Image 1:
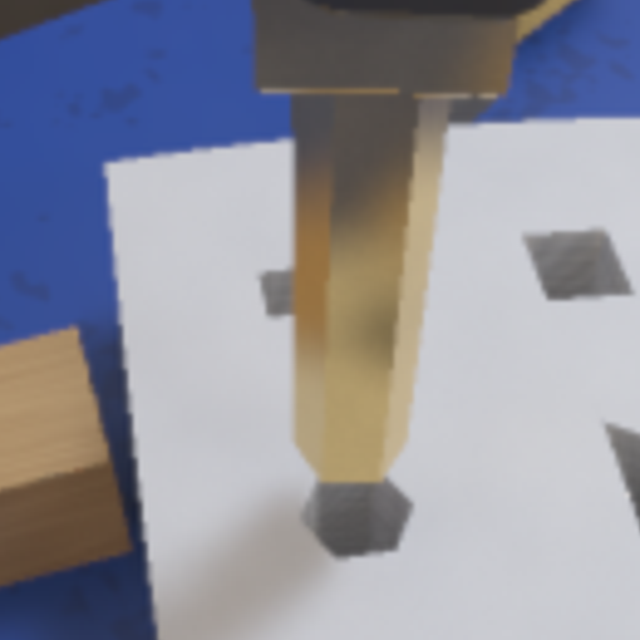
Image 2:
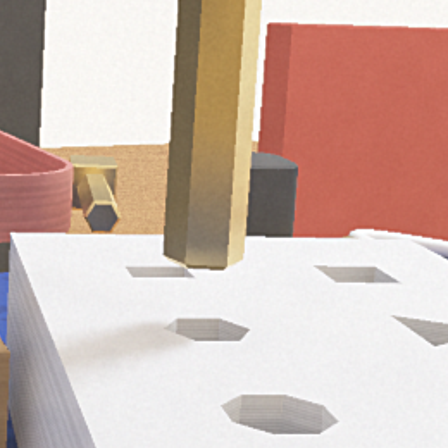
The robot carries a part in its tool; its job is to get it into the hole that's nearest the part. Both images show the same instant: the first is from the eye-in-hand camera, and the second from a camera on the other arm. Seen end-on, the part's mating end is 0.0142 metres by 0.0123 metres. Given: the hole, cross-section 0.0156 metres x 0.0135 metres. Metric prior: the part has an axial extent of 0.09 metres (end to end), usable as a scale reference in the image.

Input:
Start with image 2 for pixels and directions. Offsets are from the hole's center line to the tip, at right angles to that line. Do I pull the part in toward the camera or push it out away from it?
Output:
Pull it in toward the camera, 2.5 mm.
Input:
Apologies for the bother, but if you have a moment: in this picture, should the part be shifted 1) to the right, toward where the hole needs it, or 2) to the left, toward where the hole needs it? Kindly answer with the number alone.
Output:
1
